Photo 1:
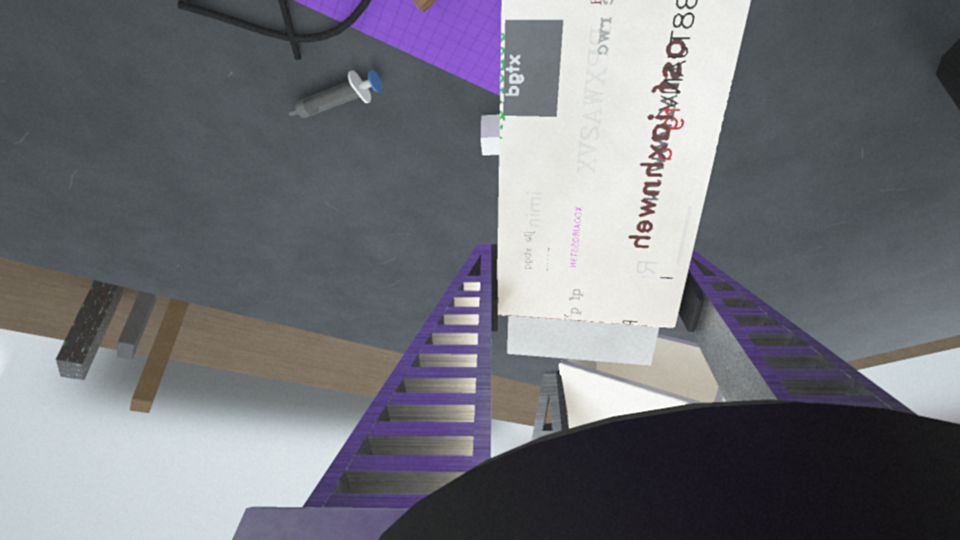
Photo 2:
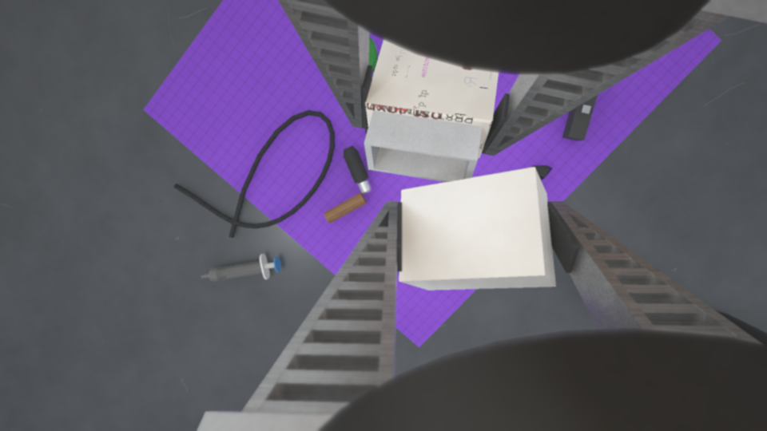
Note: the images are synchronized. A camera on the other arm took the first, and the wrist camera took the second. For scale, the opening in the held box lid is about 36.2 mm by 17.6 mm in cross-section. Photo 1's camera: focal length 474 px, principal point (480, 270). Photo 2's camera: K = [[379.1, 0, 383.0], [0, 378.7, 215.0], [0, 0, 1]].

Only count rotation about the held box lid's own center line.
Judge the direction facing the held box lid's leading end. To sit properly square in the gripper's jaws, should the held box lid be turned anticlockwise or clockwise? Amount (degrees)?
27° anticlockwise
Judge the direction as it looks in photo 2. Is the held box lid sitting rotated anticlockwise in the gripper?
yes
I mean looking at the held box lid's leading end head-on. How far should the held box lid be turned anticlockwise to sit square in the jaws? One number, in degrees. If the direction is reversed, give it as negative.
27
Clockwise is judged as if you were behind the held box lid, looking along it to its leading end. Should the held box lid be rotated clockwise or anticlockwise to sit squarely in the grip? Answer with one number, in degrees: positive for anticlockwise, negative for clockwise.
-27
